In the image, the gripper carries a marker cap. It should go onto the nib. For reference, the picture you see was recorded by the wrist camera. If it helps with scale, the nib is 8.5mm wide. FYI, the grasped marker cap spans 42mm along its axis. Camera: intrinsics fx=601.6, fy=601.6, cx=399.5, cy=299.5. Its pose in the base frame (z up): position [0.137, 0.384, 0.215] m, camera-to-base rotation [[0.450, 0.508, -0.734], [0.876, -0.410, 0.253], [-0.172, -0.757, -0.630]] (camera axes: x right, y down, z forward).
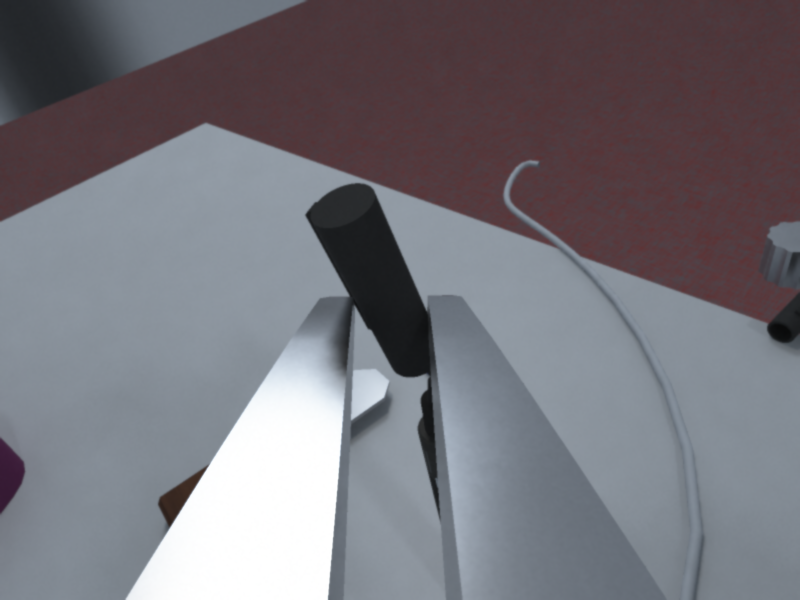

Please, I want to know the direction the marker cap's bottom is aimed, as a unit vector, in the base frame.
[0.00, 0.17, -0.99]

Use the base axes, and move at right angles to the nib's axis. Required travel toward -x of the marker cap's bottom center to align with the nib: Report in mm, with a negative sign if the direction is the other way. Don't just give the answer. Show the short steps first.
Move to the right ≈ 2.4 mm, along [0.35, 0.94, 0.00]
Move away from the viewer ≈ -0.9 mm, along [-0.94, 0.35, 0.00]
x: 2.4 × 0.35 + -0.9 × -0.94 = 1.7 mm
So: -1.7

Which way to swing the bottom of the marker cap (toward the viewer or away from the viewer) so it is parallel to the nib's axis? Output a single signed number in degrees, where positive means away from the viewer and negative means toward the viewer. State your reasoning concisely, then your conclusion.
Bottom at (416,356)
30 mm back along its center line: (367,255)
If it were straight, that would be at (391,241)
The difference has a component of 5.8 px toward the viewer
At about 3.07 px/mm, that's 5.8 / 3.07 = 1.9 mm
Its rear end leans asin(1.9 / 30) = 4° that way, so its bottom points away from the viewer
So: -4

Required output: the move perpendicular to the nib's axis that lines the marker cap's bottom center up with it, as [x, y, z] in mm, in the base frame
[1.7, 1.9, 0.0]

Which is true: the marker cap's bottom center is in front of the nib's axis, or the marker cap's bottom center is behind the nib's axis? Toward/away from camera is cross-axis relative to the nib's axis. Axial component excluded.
behind

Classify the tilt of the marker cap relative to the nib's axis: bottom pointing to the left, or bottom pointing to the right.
right

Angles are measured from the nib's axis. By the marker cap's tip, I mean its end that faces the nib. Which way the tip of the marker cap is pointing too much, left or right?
It points too much to the right.

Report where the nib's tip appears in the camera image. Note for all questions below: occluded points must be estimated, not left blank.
(432,380)

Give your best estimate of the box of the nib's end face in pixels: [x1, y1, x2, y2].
[427, 376, 438, 384]

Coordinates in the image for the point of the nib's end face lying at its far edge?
(432,376)

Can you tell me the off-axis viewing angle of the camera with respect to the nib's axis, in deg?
43°

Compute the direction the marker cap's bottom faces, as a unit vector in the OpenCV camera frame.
[0.32, 0.67, 0.67]

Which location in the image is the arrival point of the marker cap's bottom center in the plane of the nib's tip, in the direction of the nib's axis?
(421,379)

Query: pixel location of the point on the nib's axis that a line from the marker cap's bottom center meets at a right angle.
(428,356)

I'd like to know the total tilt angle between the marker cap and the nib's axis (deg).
10°
